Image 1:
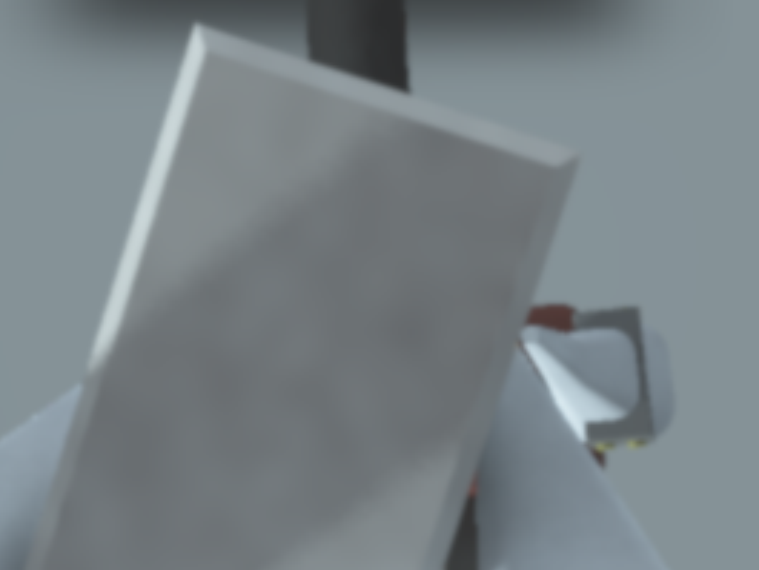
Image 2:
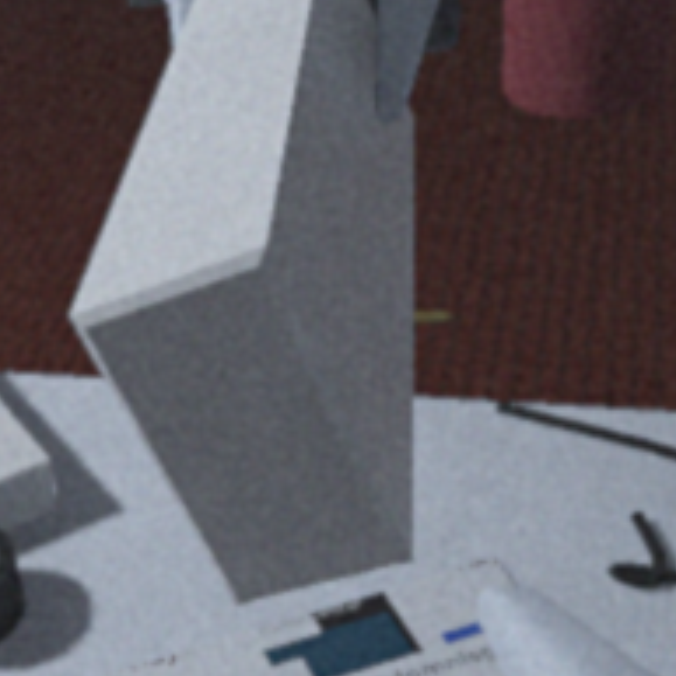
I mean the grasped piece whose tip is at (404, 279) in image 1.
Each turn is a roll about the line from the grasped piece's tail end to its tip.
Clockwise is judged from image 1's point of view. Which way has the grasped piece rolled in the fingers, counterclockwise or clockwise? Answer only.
Clockwise
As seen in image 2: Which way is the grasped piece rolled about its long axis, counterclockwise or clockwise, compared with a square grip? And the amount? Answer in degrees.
Counterclockwise, 19°
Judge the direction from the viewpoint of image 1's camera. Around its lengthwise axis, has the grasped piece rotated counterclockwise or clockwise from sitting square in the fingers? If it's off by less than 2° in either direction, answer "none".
Clockwise
